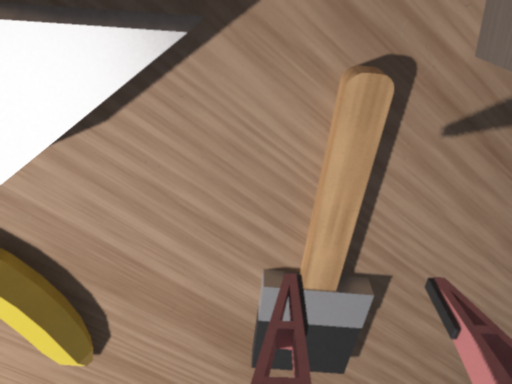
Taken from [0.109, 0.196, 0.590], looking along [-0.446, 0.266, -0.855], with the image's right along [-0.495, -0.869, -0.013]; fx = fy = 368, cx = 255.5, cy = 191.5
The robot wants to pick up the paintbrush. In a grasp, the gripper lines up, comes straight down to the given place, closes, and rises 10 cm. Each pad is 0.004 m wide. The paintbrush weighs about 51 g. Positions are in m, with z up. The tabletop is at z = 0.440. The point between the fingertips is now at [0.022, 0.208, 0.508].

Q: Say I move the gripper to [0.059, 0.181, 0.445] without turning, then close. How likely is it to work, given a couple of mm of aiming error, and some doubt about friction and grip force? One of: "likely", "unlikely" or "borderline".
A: borderline

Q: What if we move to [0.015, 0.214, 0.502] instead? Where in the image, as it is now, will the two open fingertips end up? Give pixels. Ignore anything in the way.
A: [292, 284] and [406, 287]

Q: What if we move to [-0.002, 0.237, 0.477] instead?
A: [258, 286] and [347, 288]
